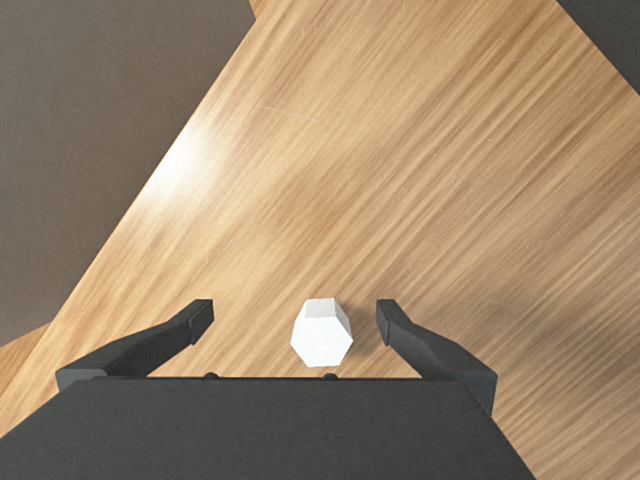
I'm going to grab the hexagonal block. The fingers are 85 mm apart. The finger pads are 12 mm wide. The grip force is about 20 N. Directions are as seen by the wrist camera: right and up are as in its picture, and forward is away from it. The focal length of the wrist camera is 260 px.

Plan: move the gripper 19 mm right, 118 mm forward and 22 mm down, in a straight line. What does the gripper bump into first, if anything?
The table

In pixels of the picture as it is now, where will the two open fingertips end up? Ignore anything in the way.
[281, 299] and [368, 299]

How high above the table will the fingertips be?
-11 mm
